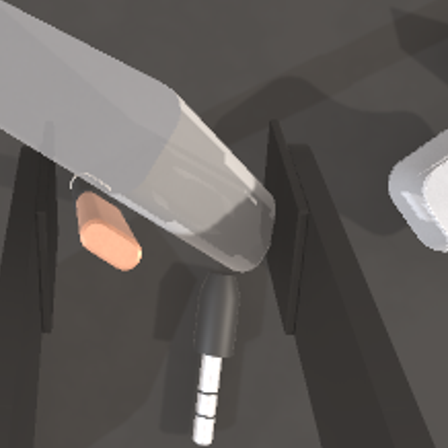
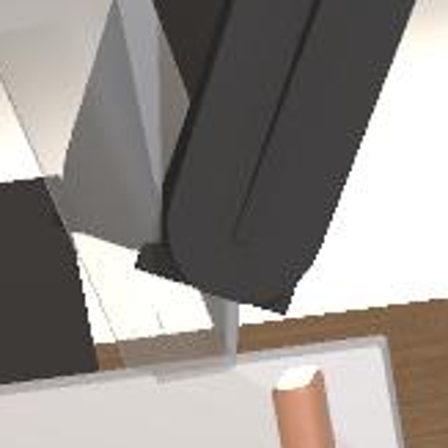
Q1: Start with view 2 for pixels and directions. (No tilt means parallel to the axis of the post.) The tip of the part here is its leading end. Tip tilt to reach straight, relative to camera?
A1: 27.9° toward the camera.

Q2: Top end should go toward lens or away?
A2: away

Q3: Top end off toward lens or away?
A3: toward

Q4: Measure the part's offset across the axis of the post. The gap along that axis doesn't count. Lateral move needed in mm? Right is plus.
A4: 13 mm

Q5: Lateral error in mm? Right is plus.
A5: -13 mm

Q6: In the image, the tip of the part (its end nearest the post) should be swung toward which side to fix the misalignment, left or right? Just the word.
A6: left

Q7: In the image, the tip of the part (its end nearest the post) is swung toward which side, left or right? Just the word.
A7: right

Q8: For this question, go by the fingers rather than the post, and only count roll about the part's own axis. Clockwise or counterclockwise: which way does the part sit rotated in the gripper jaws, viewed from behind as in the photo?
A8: Clockwise

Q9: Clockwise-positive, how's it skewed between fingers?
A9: +34.1°

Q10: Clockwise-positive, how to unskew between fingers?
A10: -34.1°

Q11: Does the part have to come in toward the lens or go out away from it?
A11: in

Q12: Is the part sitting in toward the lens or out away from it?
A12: out
